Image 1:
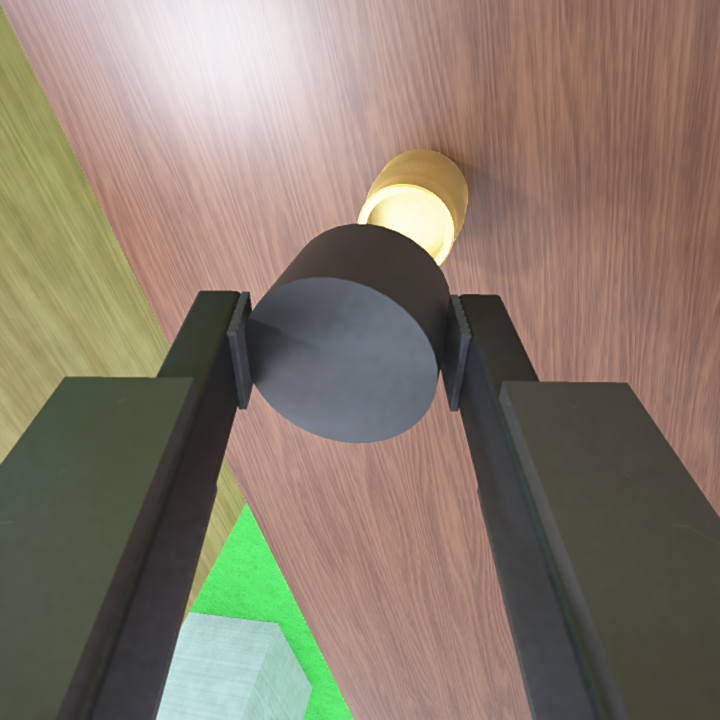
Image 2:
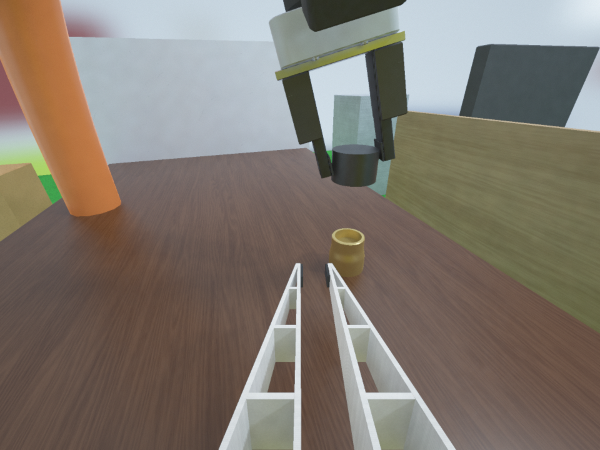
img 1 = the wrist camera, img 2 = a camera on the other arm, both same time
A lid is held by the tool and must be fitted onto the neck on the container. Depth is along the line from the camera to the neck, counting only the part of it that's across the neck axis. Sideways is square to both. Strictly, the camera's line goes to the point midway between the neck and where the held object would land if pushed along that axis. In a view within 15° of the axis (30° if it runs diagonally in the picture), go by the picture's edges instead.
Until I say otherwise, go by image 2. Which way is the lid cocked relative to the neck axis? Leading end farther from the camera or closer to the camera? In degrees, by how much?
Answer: 0°
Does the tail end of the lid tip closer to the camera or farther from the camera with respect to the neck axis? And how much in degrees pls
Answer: 0°
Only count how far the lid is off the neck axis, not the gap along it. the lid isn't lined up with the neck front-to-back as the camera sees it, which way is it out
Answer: forward, toward the camera
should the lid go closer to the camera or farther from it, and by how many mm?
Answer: farther from the camera, 7.8 mm
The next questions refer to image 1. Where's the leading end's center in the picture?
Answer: (367, 303)
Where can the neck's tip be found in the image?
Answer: (404, 234)
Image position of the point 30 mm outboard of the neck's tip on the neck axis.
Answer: (387, 271)
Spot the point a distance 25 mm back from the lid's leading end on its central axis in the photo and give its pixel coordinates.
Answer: (339, 362)
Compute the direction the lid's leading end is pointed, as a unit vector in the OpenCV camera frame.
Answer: [0.24, -0.56, 0.79]
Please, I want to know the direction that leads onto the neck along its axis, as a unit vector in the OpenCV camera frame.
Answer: [0.24, -0.56, 0.79]
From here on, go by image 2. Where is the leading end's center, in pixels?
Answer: (353, 179)
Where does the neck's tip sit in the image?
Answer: (348, 235)
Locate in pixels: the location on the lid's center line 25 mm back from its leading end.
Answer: (355, 151)
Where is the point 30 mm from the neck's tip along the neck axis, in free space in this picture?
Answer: (350, 210)
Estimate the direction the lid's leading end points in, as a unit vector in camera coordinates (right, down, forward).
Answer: [0.02, 0.88, 0.47]
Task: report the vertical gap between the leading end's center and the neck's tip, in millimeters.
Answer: 64.2 mm
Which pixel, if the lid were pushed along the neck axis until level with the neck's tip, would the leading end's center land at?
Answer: (348, 239)
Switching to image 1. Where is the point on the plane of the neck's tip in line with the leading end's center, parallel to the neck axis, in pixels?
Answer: (410, 213)
